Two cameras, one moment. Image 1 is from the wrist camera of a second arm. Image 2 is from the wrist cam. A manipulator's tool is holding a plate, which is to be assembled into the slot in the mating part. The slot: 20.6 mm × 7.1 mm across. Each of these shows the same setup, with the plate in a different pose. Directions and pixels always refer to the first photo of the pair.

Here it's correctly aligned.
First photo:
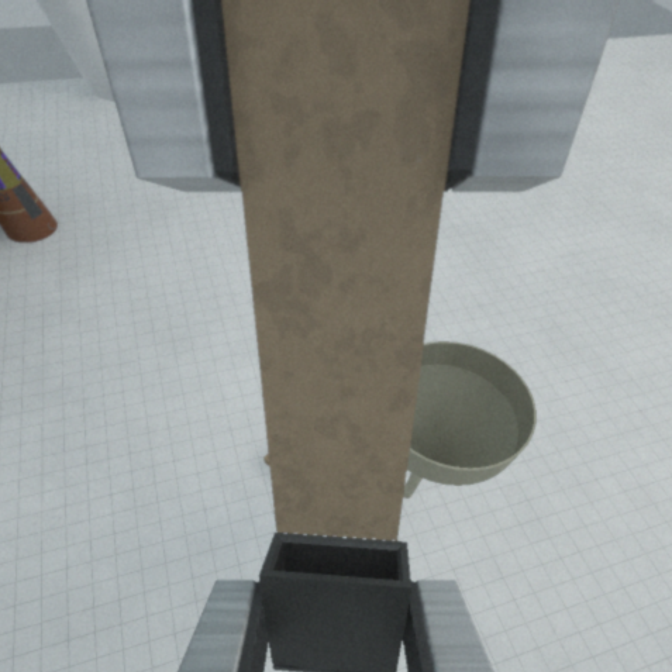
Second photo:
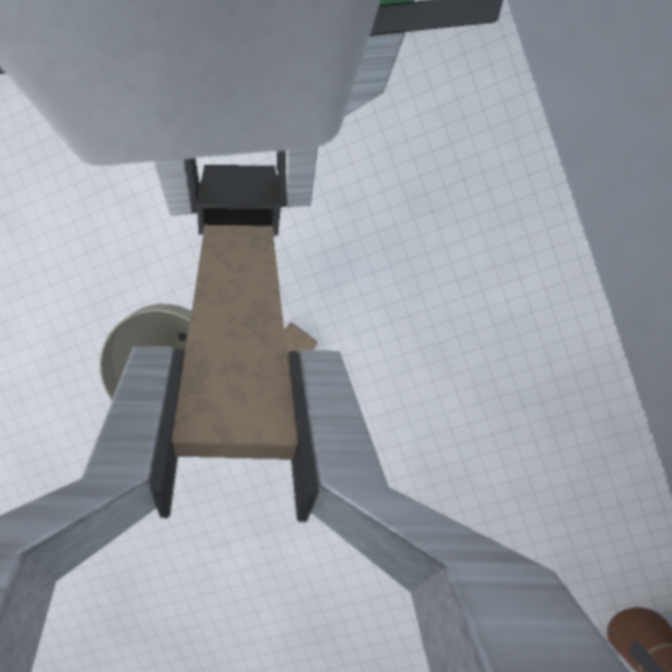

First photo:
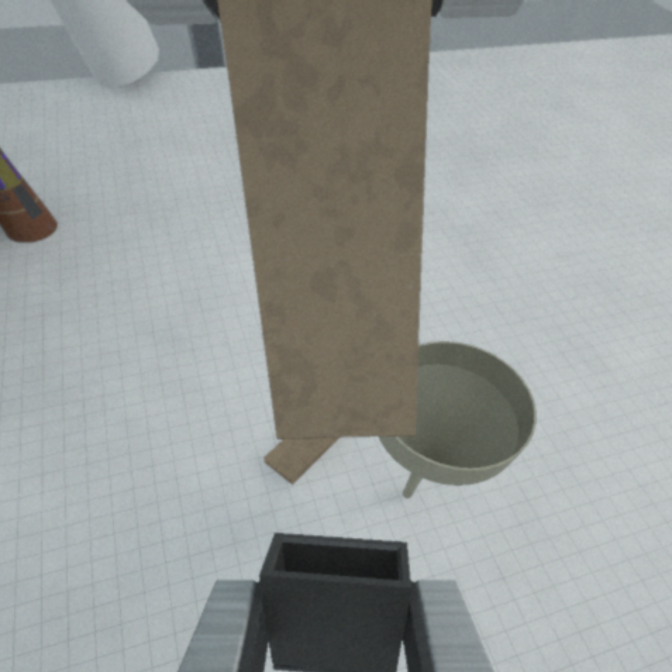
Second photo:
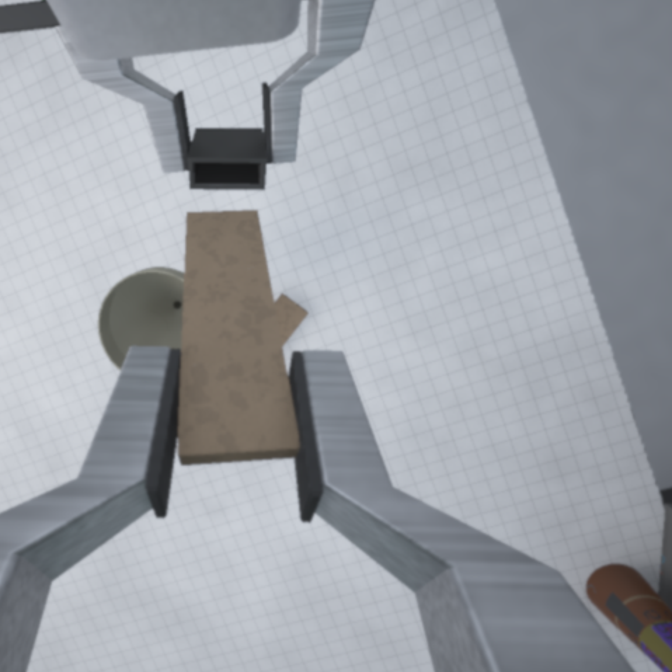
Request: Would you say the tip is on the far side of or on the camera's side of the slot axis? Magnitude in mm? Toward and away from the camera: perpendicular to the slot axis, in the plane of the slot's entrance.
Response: far side, 1.7 mm
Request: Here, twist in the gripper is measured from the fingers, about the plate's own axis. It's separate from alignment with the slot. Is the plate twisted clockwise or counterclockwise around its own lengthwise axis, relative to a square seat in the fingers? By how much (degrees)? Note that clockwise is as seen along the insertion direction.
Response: clockwise, 0.3°
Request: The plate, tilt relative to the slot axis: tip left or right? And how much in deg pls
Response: right, 4.0°
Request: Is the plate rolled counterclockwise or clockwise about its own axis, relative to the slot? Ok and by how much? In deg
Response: 0.0°
